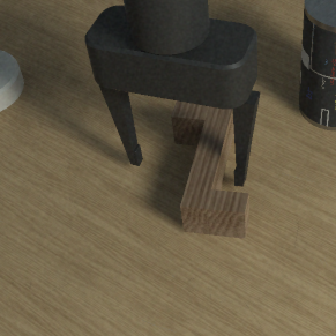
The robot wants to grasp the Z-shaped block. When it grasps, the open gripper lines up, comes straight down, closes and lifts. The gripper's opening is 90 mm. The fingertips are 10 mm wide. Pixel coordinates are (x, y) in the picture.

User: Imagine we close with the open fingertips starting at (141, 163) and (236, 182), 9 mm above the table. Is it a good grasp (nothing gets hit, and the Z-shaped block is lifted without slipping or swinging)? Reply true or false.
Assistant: true
